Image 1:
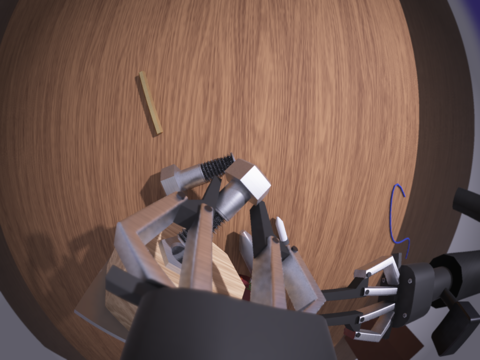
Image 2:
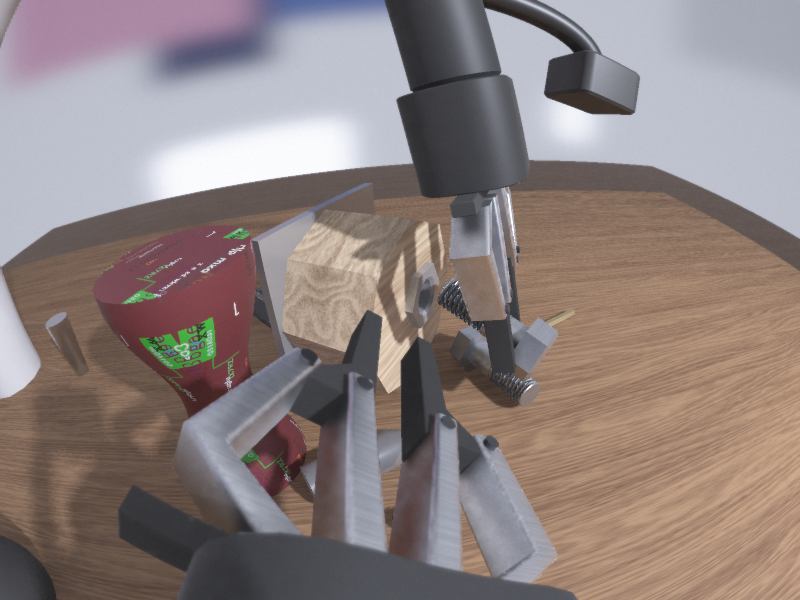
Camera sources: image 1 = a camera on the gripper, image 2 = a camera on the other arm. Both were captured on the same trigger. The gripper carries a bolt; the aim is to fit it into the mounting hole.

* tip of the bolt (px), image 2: (446, 290)
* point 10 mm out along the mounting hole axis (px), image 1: (192, 245)
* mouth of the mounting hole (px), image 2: (427, 296)
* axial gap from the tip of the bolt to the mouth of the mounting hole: 10.8 mm
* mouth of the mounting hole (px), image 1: (185, 254)
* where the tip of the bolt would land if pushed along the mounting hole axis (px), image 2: (430, 287)
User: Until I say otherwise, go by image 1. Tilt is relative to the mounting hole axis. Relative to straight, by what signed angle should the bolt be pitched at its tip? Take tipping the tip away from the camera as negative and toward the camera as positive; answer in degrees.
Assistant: -21°
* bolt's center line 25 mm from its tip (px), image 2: (478, 313)
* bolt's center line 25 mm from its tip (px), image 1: (210, 219)
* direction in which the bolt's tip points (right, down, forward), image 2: [-0.75, -0.56, 0.36]
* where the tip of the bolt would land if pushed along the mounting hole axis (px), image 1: (178, 254)
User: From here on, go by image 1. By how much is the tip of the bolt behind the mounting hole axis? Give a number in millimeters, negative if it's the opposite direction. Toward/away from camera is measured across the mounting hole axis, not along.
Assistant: -5.0
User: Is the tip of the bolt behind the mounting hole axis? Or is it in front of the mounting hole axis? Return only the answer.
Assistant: in front
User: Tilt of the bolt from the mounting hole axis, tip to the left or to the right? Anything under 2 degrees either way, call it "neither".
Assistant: left
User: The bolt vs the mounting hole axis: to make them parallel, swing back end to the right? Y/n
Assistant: no
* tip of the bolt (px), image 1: (186, 244)
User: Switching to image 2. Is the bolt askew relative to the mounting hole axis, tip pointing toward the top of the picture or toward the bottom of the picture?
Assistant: up
